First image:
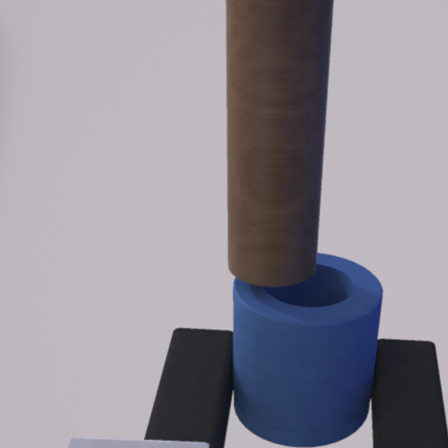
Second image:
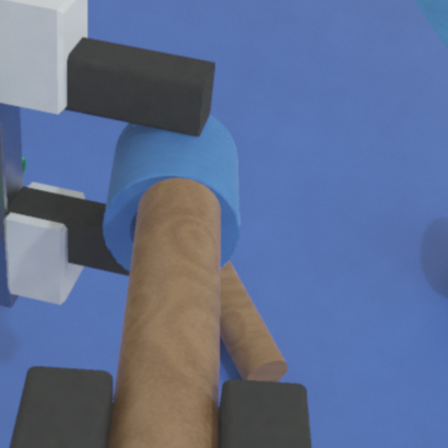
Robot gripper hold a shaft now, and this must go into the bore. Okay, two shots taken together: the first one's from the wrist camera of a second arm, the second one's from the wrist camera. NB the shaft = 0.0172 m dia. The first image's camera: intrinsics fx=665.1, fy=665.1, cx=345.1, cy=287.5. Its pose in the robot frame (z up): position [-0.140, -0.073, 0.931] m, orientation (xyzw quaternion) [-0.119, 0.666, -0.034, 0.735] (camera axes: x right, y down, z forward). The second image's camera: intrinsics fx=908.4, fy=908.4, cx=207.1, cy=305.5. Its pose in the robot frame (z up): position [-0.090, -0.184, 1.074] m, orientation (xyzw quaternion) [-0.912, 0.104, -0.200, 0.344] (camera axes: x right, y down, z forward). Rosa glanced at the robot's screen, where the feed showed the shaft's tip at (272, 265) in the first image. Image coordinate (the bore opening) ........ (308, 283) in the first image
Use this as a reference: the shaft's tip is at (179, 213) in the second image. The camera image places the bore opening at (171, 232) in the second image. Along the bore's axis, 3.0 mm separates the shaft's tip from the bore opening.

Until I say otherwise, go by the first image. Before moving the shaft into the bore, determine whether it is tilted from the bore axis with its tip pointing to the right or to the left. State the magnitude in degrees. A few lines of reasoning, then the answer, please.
Tip at (272, 265)
30 mm back along its center line: (276, 111)
If it were straight, that would be at (276, 111)
The difference has a component of 0.4 px to the right
At about 5.8 px/mm, that's 0.4 / 5.8 = 0.1 mm
Its tail end leans asin(0.1 / 30) = 0° that way
Final answer: 0°

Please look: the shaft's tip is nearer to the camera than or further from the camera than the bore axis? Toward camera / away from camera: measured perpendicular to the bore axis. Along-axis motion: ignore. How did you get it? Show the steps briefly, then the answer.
The first image: tip at (272, 265), bore at (308, 283)
The second image: tip at (179, 213), bore at (171, 232)
Let g be the gap along the axis, d the offset away from the first image's camera, and s the offset to the right in the first image
s ≈ -7.3 mm
In the first image it looks 3.2 mm out along the axis: 0.88 g + 0.48 d + 0.02 s = 3.2
In the second image it looks 1.4 mm across the axis (right is positive): 1.0 d + 0.01 s = 1.4
Solving: g = 3.0 mm, d = 1.5 mm
Final answer: Further

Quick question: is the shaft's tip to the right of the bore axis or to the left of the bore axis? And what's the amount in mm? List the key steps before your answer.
Tip at (272, 265), bore at (308, 283)
Gap along the axis ≈ 3.0 mm
Pushed straight in, it lands at (272, 278)
Its miss has a component of 37.0 px to the left
Scale that way ≈ 5.09 px/mm
Offset = 37.0 / 5.09 = 7.3 mm
Final answer: 7.3 mm left

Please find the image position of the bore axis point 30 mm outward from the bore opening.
(317, 133)

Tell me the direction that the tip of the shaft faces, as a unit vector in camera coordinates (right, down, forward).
[-0.08, 0.87, 0.49]

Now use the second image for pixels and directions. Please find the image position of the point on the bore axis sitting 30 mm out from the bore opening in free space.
(165, 326)

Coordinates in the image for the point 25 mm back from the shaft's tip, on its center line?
(174, 290)

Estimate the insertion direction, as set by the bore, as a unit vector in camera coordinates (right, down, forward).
[0.01, -0.65, 0.76]

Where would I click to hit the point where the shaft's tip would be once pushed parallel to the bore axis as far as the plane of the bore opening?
(179, 205)

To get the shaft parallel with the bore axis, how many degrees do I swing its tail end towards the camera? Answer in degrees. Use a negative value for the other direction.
0

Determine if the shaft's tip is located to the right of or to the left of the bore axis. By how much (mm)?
1.4 mm right
